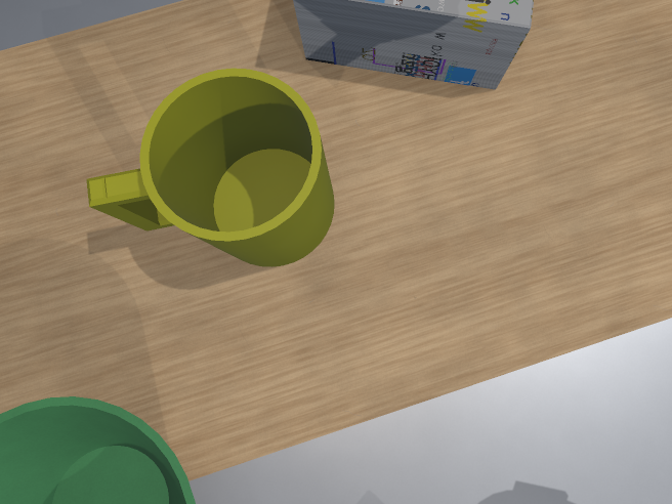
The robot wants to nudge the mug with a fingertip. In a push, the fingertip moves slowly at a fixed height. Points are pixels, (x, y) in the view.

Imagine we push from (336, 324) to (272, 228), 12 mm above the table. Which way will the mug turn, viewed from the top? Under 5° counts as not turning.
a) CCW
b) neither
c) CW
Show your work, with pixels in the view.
In the view, it goes mostly up.
The center of mass is at (244, 188). Projected to the push's height, it's at (256, 202).
The push's line passes through the center of mass.
Pushing up, through the center of mass, slides it with almost no turn.
Answer: b
